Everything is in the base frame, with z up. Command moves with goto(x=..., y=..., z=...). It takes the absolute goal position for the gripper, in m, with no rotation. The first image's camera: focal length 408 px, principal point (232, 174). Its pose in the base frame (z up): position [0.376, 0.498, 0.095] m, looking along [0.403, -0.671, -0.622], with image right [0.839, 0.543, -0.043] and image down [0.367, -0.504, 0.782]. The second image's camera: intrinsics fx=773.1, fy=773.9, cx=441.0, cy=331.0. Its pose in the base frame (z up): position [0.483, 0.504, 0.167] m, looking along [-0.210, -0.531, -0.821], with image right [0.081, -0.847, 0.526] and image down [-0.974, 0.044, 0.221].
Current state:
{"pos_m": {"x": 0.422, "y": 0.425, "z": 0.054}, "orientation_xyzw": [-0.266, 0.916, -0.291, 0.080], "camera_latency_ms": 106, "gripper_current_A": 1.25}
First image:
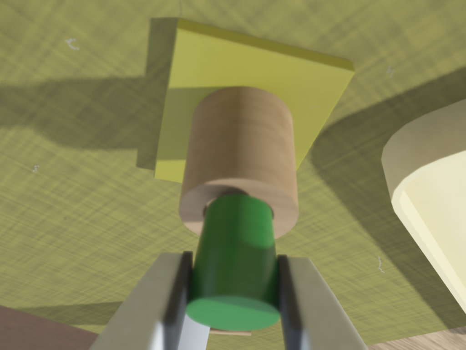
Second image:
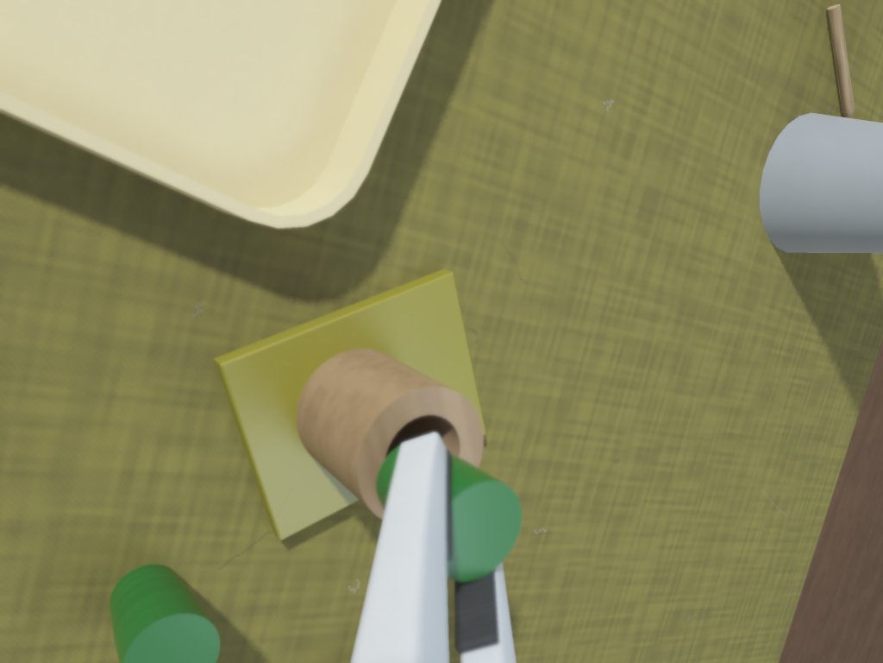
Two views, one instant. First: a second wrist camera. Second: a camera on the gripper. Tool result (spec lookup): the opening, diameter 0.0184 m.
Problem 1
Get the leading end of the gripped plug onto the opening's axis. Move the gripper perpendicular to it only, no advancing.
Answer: goto(x=0.425, y=0.420, z=0.054)
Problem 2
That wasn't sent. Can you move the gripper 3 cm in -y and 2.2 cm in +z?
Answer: goto(x=0.422, y=0.395, z=0.076)
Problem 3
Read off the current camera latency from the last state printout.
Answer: 106 ms
